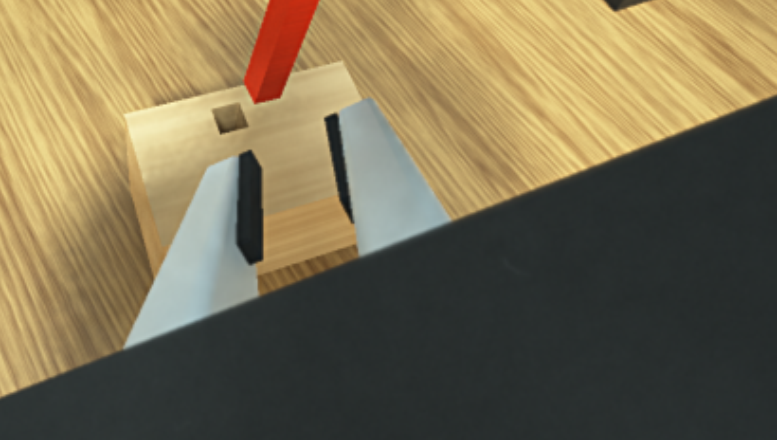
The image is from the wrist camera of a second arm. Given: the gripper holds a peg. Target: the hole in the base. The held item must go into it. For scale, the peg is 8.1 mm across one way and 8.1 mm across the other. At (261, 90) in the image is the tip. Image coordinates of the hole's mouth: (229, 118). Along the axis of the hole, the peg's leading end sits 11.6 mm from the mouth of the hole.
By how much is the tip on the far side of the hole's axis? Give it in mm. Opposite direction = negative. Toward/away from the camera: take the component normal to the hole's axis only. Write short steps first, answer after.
Tip at (261, 90), hole at (229, 118)
Gap along the axis ≈ 11.6 mm
Pushed straight in, it lands at (257, 111)
Its miss has a component of 10.9 px further from the camera
Scale that way ≈ 2.93 px/mm
Offset = 10.9 / 2.93 = 3.7 mm
=> +3.7
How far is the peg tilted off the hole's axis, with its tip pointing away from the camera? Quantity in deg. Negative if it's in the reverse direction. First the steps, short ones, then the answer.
If it were straight, the peg would be seen about 34° from end-on
It's seen about 38° from end-on
Its top leans 38 - 34 = 4° further from the camera, so its tip points nearer to the camera
=> -4
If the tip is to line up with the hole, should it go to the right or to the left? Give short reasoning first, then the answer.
Tip at (261, 90), hole at (229, 118)
Gap along the axis ≈ 11.6 mm
Pushed straight in, it lands at (257, 111)
Its miss has a component of 25.7 px to the right
Scale that way ≈ 3.4 px/mm
Offset = 25.7 / 3.4 = 7.6 mm
=> Left
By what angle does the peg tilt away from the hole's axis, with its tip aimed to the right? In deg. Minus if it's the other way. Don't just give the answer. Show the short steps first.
Tip at (261, 90)
30 mm back along its center line: (286, 21)
If it were straight, that would be at (275, 25)
The difference has a component of 10.5 px to the right
At about 4.01 px/mm, that's 10.5 / 4.01 = 2.6 mm
Its top leans asin(2.6 / 30) = 5° that way, so its tip points to the left
=> -5
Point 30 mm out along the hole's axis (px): (238, 58)
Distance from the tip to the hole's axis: 8.4 mm
